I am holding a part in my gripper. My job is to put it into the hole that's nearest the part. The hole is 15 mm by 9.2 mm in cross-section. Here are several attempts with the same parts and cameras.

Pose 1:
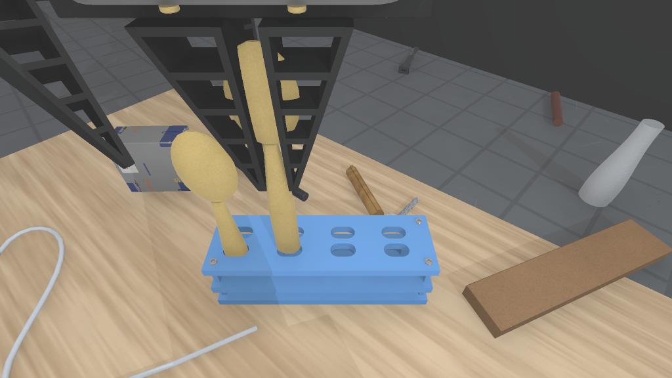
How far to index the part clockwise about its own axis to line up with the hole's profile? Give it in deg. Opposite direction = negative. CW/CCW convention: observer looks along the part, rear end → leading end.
0
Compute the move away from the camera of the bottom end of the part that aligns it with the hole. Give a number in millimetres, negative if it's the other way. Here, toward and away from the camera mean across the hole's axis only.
0.3
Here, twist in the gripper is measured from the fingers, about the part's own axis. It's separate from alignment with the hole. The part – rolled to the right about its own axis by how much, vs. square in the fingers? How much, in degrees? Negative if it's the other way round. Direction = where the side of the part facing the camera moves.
0
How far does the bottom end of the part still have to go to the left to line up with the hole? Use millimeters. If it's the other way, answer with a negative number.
-0.1
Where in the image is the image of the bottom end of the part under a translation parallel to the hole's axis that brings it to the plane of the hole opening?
(289, 250)
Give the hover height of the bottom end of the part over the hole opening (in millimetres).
0.1 mm

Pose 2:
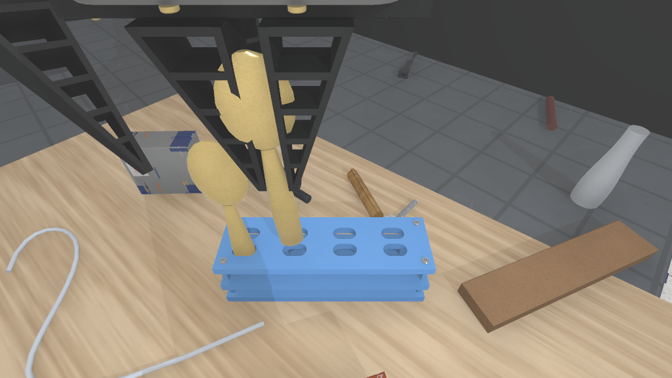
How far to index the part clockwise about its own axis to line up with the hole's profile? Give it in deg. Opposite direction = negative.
12
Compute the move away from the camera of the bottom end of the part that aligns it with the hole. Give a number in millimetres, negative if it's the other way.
1.6
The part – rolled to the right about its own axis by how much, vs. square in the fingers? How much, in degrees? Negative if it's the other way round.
12
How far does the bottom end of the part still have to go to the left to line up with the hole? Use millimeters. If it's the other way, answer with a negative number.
-0.3
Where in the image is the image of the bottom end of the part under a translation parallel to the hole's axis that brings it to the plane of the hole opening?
(294, 252)
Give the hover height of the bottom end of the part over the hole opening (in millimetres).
10.2 mm
